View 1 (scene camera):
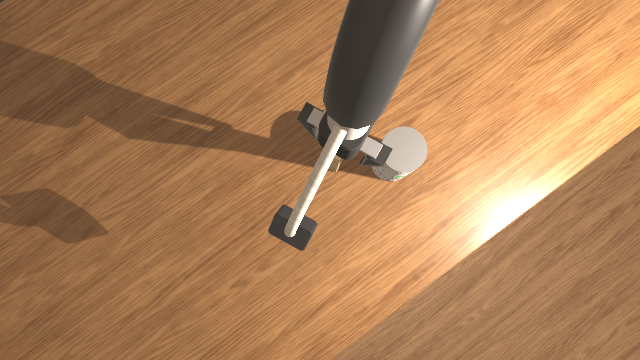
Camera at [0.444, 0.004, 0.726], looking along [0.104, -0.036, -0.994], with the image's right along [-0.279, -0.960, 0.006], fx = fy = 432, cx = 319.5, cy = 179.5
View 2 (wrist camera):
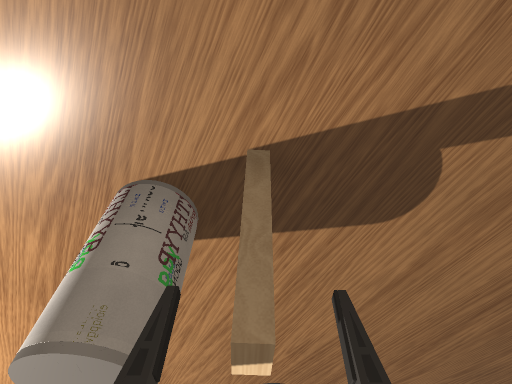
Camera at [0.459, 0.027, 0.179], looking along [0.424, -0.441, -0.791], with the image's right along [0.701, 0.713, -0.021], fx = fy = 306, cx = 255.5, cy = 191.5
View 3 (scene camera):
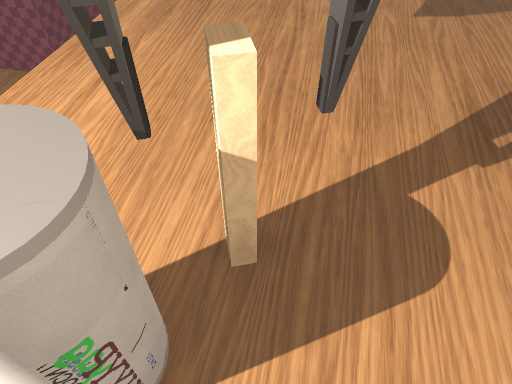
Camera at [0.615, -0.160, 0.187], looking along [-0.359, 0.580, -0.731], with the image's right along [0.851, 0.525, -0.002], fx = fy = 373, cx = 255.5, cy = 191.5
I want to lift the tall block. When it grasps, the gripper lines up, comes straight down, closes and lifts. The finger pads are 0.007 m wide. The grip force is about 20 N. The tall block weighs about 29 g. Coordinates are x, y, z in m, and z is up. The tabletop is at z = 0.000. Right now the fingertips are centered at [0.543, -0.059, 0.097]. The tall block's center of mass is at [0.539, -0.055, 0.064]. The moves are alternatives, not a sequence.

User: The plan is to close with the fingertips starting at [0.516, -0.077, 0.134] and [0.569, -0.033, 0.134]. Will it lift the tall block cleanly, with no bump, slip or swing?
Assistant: No.

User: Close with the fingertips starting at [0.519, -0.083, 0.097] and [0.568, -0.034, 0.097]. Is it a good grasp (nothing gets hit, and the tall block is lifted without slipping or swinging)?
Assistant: Yes

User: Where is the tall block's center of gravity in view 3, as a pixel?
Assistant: [236, 170]

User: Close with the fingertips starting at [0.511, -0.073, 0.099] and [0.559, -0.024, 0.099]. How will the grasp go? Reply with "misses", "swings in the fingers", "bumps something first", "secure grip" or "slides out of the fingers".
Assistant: secure grip

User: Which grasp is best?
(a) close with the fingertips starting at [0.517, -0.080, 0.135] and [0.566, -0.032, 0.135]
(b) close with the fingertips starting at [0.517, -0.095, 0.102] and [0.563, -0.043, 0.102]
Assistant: (b)
